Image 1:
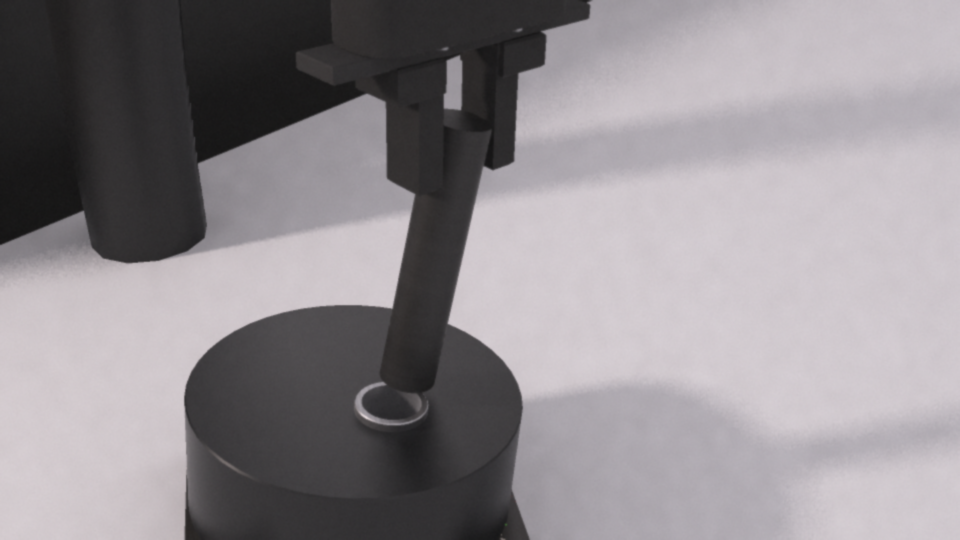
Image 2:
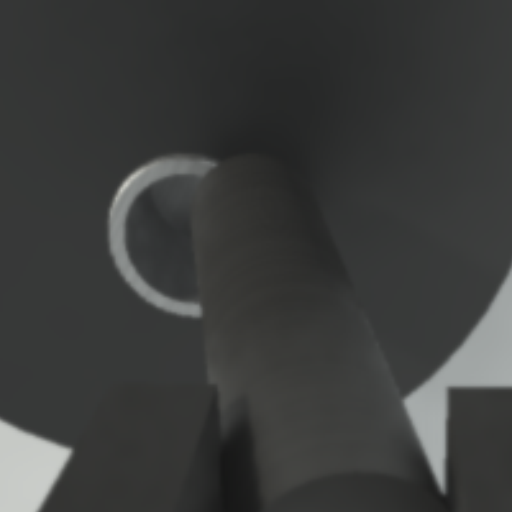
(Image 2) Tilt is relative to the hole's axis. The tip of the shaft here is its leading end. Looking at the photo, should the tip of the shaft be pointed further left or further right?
It should be pointed further right.
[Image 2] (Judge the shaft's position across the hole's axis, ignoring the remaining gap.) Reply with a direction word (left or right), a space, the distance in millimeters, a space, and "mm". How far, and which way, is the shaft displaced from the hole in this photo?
right 10.2 mm
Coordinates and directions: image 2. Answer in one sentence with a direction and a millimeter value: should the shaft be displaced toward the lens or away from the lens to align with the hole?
It should be displaced 8.1 mm away from the lens.
